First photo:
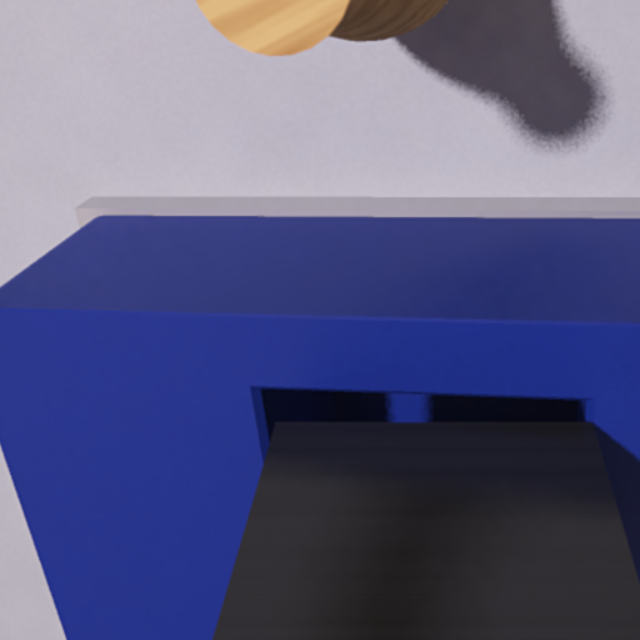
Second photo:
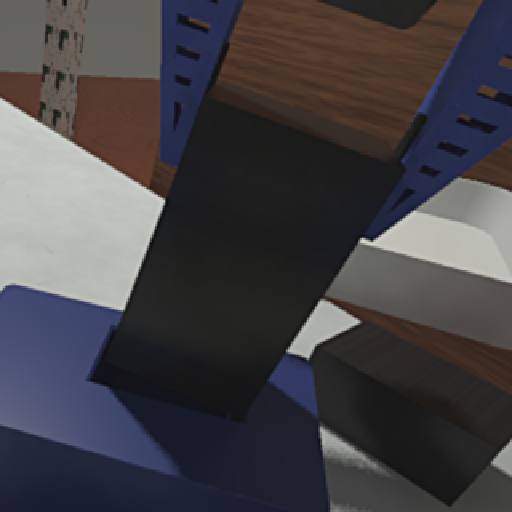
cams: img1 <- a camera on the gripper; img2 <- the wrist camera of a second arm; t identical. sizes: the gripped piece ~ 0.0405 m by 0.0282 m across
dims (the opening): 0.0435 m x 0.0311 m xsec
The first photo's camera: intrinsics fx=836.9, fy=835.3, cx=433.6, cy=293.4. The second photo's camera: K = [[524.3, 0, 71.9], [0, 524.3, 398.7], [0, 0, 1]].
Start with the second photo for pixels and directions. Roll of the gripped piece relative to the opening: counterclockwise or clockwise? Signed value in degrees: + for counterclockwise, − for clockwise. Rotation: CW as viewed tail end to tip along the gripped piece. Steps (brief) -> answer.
Across its tip, its midline runs from (117, 336) to (245, 390)
Matched to the opening, that would run from (116, 338) to (246, 388)
So it's rolled about 3° clockwise
Answer: -3

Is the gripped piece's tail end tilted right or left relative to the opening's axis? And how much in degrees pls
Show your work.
Tip at (181, 363)
50 mm back along its center line: (263, 198)
If it were straight, that would be at (234, 190)
The difference has a component of 30.5 px right
At about 4.39 px/mm, that's 30.5 / 4.39 = 6.9 mm
Its tail end leans asin(6.9 / 50) = 8° that way, so its tip points left
Answer: 8° right

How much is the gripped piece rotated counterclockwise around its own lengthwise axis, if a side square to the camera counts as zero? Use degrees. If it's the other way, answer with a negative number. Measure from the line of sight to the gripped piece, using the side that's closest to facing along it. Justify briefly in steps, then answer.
Across its tip, its midline runs from (117, 336) to (245, 390)
Square to the camera, that would run from (119, 333) to (245, 393)
So it's rolled about 5° counterclockwise
Answer: +5
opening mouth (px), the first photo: (423, 492)
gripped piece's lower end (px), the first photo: (434, 508)
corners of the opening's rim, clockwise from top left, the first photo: (257, 392), (586, 404), (579, 586), (287, 566)
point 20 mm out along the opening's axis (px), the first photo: (398, 603)
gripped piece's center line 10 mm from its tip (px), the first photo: (434, 562)
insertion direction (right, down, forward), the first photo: [0.14, -0.44, 0.88]
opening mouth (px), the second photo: (172, 369)
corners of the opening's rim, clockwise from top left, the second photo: (113, 326), (246, 360), (243, 421), (89, 379)
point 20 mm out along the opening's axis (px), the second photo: (189, 311)
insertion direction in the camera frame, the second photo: [-0.12, 0.76, 0.63]
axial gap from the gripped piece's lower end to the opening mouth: 3.0 mm
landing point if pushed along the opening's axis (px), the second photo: (178, 371)
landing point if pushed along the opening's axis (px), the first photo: (437, 493)
